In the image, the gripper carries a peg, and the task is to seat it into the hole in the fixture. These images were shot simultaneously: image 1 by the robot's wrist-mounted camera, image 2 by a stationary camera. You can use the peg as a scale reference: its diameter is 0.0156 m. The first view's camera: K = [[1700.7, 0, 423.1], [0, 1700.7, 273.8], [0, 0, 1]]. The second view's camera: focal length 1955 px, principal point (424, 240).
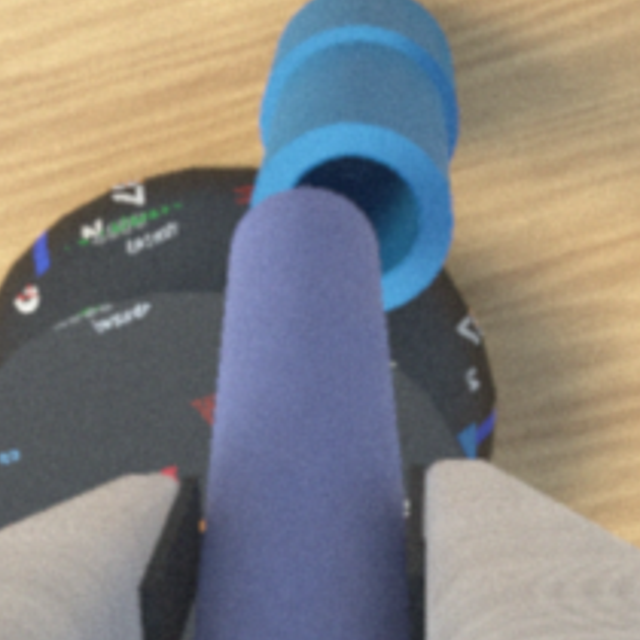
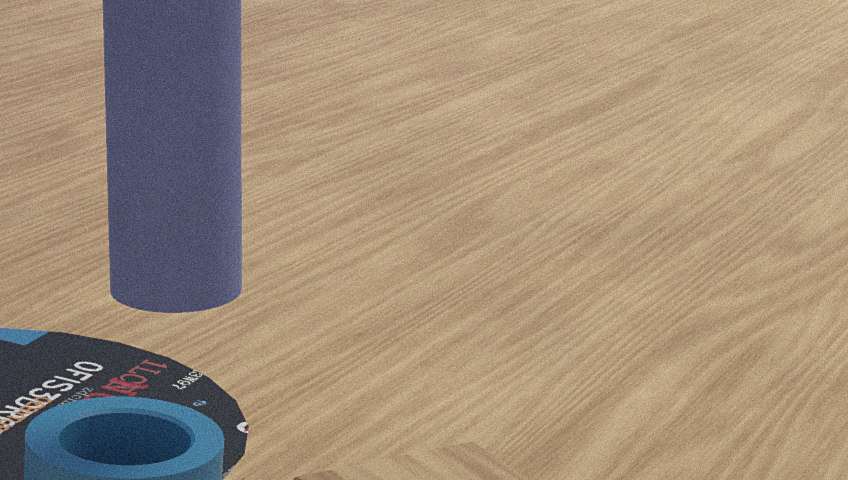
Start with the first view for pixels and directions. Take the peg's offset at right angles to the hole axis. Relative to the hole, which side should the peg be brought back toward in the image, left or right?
Right
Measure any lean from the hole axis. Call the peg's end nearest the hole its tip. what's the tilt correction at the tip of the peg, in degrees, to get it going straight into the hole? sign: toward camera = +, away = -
-1.7°
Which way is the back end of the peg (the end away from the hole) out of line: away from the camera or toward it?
Away from the camera
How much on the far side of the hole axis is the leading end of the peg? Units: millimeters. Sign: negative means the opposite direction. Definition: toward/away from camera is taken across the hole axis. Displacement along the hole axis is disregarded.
-2
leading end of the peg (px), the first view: (304, 256)
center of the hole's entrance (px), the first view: (352, 221)
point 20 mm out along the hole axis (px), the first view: (347, 284)
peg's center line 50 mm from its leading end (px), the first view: (305, 500)
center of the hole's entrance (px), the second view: (125, 435)
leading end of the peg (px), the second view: (176, 289)
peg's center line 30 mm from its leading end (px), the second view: (172, 42)
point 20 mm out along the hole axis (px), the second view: (132, 280)
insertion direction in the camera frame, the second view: [-0.09, 0.95, 0.31]
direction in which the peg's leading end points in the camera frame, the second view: [-0.03, 0.95, 0.32]
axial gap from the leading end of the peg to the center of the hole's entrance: 19 mm
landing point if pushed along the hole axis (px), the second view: (168, 433)
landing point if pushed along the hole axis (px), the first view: (312, 199)
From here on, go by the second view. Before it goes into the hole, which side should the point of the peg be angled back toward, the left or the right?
It should be angled back toward the left.
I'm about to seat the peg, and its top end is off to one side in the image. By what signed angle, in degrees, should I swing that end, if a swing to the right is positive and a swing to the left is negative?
3.6°
